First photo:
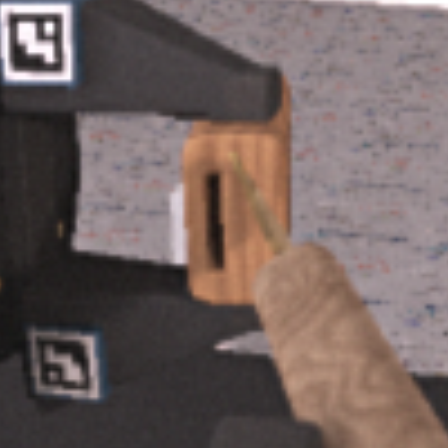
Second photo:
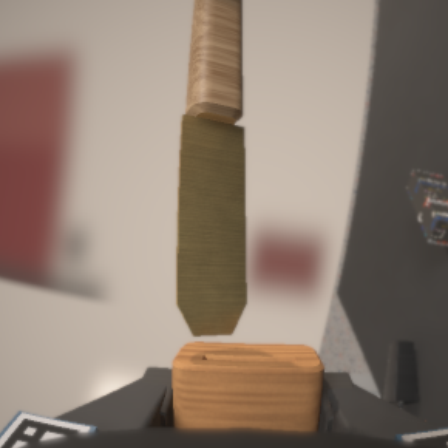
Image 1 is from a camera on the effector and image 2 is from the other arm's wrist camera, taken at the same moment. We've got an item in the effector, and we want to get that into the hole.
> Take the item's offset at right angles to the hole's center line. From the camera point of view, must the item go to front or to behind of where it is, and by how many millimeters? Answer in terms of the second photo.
To front, 8 mm

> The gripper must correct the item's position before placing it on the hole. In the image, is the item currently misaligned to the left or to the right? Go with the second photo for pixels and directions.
To the left

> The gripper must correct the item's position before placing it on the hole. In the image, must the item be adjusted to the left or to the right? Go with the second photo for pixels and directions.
To the right

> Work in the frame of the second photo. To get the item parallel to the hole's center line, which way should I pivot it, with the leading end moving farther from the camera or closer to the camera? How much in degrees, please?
farther, 10 deg

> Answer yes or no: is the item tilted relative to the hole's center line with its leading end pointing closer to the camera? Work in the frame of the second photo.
yes

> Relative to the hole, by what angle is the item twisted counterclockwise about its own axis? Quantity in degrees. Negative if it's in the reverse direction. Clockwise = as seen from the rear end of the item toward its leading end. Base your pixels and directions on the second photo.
29

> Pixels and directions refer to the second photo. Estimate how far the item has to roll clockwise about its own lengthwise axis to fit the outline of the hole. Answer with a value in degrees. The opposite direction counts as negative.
29

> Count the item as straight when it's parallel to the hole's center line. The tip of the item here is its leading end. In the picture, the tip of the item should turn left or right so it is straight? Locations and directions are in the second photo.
left

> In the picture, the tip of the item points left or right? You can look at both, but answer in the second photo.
right

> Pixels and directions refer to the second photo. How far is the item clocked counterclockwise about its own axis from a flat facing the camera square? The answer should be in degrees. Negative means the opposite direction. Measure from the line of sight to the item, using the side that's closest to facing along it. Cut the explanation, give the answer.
23
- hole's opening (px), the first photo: (216, 224)
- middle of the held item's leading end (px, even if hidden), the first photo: (253, 184)
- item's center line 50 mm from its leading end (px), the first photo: (296, 274)
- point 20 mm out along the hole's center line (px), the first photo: (207, 263)
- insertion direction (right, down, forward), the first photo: [-0.09, -0.22, 0.97]
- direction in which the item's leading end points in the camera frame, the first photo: [-0.26, -0.18, 0.95]
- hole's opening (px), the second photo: (249, 358)
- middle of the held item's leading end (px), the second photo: (213, 335)
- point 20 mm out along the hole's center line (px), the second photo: (251, 273)
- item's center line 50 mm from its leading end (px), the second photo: (213, 147)
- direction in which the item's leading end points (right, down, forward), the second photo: [0.01, 0.99, -0.14]
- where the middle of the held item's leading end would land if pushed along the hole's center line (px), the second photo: (213, 347)
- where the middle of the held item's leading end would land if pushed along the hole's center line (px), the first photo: (254, 179)

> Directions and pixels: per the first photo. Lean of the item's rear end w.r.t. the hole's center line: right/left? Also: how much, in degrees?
right, 9 deg

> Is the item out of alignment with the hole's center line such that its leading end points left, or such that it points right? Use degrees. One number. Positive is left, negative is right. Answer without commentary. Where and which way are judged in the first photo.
9
